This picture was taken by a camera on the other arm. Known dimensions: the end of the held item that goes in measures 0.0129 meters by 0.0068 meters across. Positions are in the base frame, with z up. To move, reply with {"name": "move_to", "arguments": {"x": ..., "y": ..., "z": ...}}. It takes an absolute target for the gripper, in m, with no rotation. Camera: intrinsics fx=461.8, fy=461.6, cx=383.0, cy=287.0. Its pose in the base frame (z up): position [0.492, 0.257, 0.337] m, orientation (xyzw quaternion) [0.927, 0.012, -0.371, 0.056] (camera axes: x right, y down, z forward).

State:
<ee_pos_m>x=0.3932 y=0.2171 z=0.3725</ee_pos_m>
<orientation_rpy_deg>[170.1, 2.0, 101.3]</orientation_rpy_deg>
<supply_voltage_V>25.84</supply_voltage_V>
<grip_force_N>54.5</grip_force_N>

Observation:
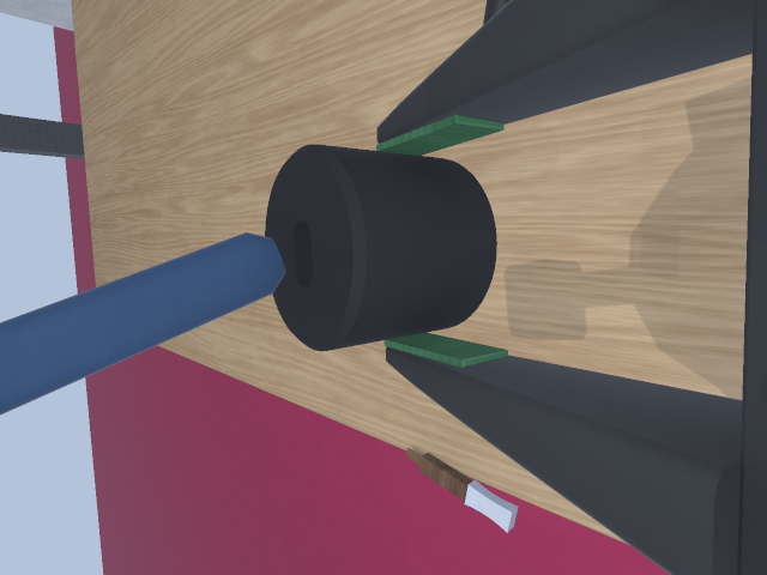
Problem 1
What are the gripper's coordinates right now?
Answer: x=0.3932 y=0.2171 z=0.3725
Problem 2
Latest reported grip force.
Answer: 54.5 N
